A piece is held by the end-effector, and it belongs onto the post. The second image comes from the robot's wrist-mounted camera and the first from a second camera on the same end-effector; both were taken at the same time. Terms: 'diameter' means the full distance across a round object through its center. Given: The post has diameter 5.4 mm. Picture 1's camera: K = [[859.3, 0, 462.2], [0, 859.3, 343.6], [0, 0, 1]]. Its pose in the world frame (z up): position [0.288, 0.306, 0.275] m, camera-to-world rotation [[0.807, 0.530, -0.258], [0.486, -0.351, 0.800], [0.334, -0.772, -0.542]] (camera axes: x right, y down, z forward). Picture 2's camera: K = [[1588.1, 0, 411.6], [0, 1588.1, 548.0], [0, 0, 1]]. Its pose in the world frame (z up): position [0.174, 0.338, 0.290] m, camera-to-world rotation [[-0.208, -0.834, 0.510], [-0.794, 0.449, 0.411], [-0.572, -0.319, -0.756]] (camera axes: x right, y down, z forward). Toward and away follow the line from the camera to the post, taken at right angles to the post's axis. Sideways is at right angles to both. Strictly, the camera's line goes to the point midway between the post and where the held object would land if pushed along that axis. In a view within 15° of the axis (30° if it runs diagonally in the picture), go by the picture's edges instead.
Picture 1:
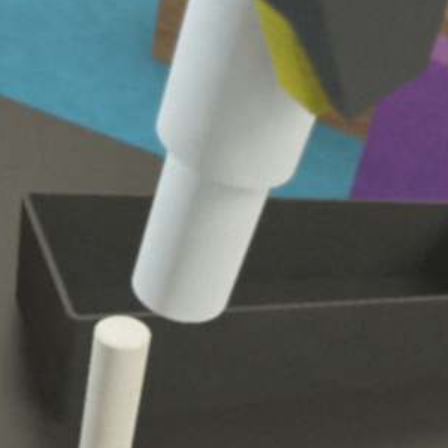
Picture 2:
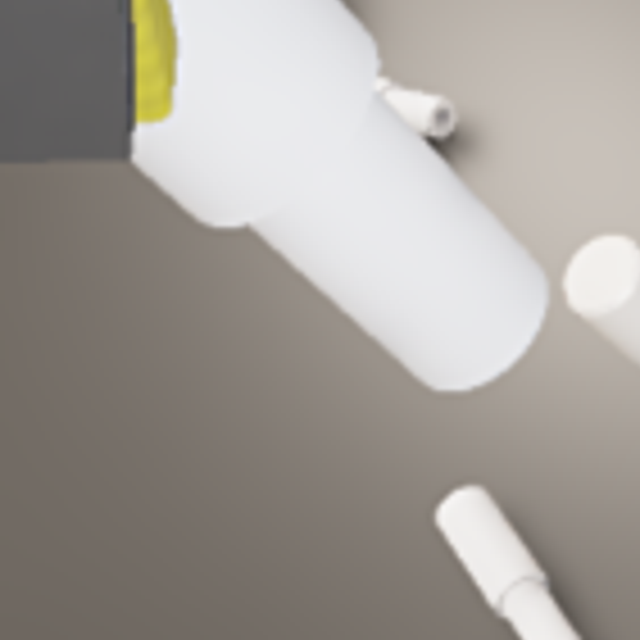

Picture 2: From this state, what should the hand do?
Tilt the piece's tail end 5° toward the bottom of the picture and 7° toward the viewer, pivoting on its leading end. Shift the piece 7.0 mm toward the top of the picture and 3.0 mm toward the viewer. Then guide it straight on.

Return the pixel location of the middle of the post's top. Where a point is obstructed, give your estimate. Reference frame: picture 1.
(123, 330)

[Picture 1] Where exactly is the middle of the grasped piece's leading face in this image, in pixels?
(180, 291)

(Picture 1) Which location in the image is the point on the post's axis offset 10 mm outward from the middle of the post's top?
(135, 251)

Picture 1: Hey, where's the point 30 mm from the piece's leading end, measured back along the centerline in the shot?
(258, 51)

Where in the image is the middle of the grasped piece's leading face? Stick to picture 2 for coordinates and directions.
(479, 323)

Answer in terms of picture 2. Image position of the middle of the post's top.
(599, 273)

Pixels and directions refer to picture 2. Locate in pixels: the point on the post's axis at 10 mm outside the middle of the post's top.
(513, 193)

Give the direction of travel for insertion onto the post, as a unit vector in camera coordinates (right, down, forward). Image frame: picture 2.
[0.57, 0.32, 0.76]

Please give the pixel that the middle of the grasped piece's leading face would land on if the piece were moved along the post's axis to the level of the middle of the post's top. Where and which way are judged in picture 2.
(498, 337)

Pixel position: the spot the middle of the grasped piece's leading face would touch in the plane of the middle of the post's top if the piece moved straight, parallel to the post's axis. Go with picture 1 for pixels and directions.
(177, 306)

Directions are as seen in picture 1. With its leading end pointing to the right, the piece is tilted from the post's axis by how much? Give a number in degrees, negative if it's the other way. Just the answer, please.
-5

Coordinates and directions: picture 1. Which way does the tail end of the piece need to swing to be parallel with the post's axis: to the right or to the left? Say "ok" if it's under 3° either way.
Left

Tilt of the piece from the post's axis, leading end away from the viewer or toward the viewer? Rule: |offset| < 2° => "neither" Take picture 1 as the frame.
Away

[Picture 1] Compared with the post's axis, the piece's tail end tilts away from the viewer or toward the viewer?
Toward

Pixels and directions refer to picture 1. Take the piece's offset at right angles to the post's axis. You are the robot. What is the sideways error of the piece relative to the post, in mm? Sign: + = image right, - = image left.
+5.0 mm

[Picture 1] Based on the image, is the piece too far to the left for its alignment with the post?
No
